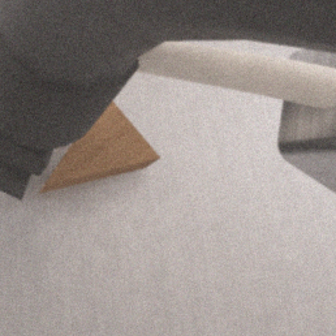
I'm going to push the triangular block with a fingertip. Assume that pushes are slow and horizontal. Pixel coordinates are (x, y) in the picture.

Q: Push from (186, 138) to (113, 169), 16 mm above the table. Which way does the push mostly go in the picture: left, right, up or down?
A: left

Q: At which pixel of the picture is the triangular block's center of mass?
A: (98, 149)

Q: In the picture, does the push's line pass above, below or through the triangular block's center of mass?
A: Below it

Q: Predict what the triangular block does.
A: It slides, and turns clockwise by about 55° (seen from above).
